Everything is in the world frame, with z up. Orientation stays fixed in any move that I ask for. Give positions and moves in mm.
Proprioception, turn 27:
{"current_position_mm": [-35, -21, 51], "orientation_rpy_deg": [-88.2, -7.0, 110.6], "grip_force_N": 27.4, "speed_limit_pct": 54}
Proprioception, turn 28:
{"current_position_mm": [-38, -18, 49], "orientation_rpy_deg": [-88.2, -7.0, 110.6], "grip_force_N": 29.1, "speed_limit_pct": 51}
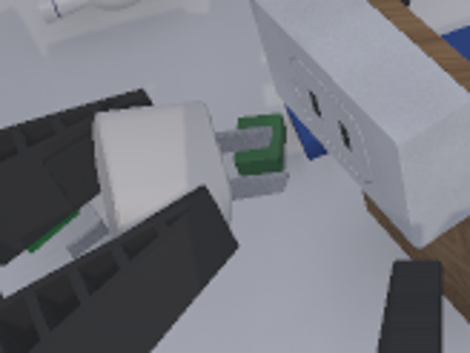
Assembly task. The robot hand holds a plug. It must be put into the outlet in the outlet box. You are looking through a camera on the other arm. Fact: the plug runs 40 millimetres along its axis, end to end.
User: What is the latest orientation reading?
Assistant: [-88.2, -7.0, 110.6]

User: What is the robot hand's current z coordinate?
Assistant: 49
